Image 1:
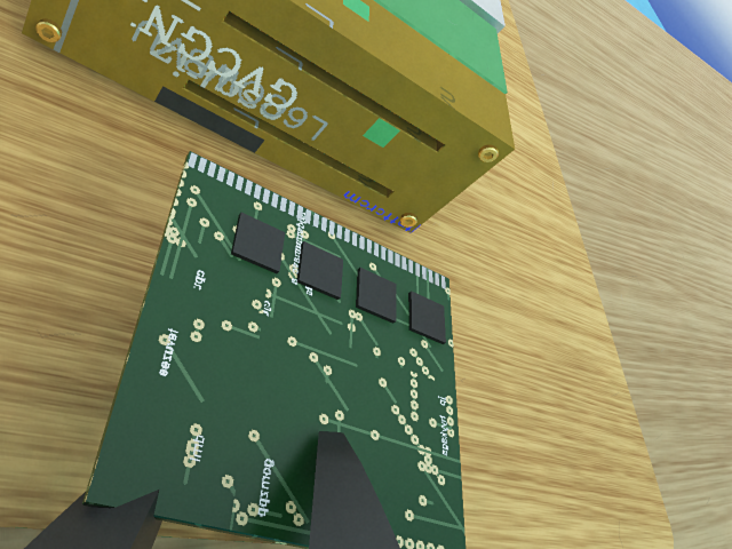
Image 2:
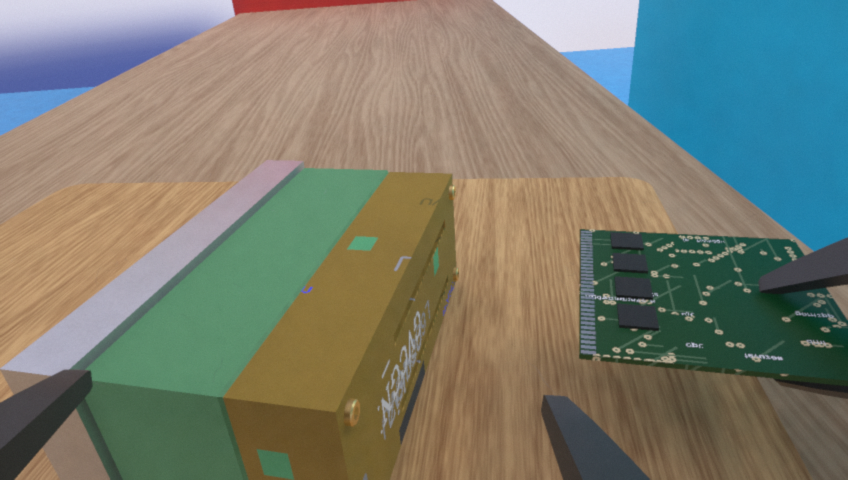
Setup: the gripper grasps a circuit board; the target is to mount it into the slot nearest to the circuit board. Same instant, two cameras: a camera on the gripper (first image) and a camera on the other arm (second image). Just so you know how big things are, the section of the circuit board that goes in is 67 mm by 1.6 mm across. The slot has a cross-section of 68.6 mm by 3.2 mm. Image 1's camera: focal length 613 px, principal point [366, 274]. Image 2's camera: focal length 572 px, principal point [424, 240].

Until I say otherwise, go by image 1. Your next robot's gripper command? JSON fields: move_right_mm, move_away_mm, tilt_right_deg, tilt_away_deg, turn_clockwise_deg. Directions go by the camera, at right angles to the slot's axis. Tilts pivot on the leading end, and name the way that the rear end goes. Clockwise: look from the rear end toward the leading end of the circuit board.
{"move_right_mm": 0.2, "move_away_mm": 0.5, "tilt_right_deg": 0, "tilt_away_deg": 0, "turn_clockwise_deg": 0}
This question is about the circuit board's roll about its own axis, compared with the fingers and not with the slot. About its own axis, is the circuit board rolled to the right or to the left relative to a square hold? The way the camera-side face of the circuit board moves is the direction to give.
Right
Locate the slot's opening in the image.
[343, 89]
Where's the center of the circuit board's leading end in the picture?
[332, 223]
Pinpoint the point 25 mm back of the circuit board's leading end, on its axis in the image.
[324, 319]
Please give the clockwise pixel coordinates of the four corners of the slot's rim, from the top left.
[228, 11], [444, 145], [437, 152], [223, 21]
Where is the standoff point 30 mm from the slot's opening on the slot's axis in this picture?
[337, 168]
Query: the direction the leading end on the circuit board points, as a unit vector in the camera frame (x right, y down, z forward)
[0.03, -0.80, 0.60]
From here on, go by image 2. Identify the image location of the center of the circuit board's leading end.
[579, 283]
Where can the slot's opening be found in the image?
[423, 272]
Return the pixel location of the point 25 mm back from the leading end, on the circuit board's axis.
[669, 289]
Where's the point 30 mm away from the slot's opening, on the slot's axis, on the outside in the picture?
[519, 279]
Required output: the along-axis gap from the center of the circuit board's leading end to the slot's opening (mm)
48
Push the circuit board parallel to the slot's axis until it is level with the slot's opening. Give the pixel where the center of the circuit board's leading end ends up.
[423, 272]
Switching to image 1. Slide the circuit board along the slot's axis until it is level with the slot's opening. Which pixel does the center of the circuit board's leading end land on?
[343, 87]
